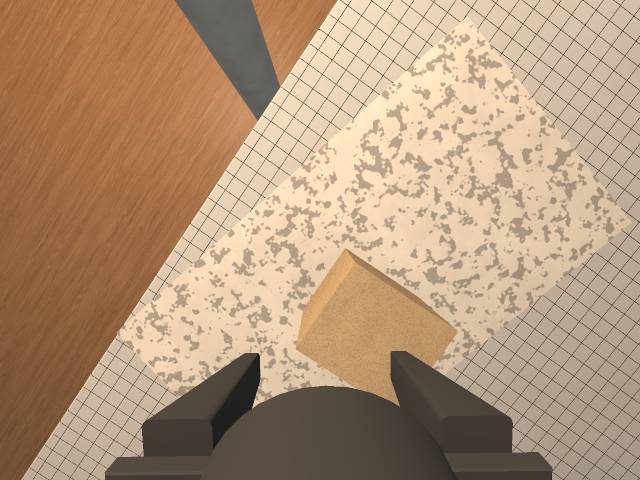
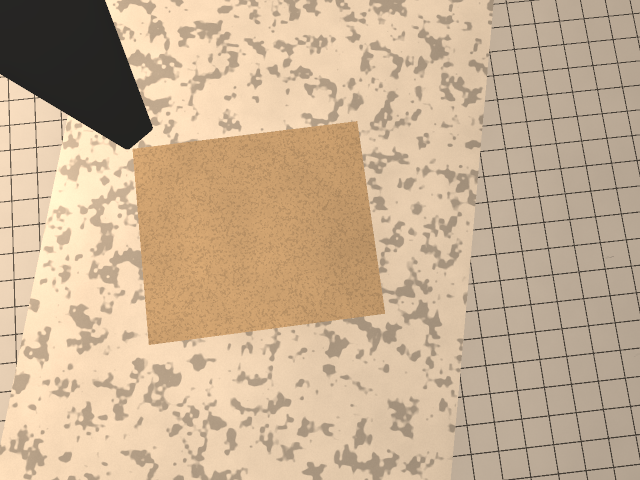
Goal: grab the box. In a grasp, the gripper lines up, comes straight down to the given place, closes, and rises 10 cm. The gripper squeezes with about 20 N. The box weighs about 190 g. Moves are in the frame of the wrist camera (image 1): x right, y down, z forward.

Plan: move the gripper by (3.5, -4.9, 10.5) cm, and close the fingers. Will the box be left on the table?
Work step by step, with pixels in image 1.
Open fingertips: (326, 256) and (402, 254)
Their height above the table: 7.0 cm
Way in: clear.
The fingers overlap it by 2.9 cm from their tips.
They meet a corner or a slope.
That's too steep for friction to hold.
Answer: Yes.

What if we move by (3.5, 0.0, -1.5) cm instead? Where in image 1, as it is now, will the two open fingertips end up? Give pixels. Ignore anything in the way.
(333, 381) and (478, 379)

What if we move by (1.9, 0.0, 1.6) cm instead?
(301, 354) and (419, 352)

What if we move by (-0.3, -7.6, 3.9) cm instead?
(267, 218) and (369, 216)

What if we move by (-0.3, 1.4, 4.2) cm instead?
(269, 359) and (370, 358)

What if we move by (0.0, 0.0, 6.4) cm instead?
(278, 327) and (368, 326)

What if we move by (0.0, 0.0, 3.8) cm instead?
(272, 340) and (375, 339)

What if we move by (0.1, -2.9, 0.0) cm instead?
(262, 307) and (392, 305)
